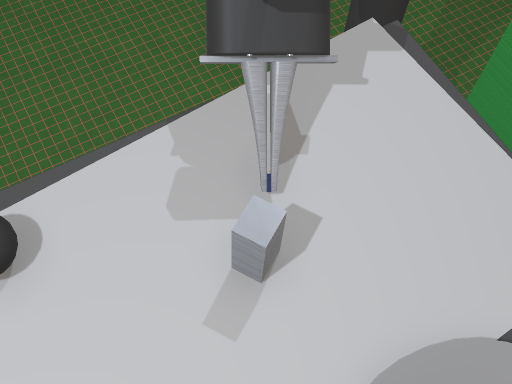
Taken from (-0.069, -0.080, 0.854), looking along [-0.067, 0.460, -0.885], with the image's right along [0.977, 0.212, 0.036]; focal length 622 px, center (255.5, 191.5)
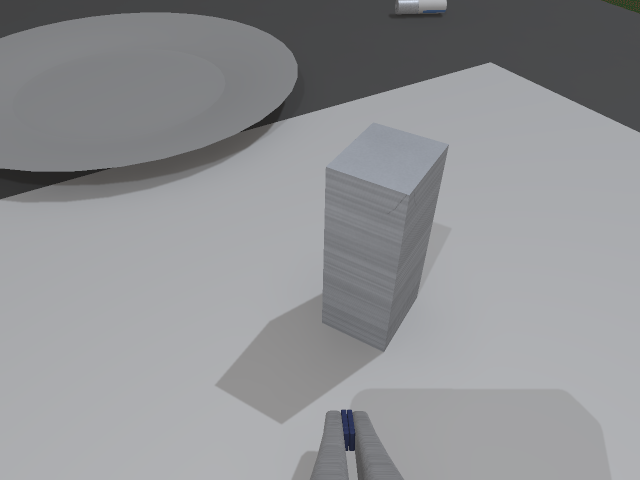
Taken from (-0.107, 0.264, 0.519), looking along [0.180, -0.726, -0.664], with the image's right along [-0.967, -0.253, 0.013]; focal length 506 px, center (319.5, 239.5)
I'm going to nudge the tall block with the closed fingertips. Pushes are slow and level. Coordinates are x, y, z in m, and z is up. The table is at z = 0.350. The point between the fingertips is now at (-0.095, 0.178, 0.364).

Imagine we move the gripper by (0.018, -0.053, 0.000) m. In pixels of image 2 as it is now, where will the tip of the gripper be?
(332, 293)

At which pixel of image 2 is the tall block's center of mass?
(378, 242)

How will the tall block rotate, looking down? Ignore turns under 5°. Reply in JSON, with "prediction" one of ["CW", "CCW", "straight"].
{"prediction": "CW"}
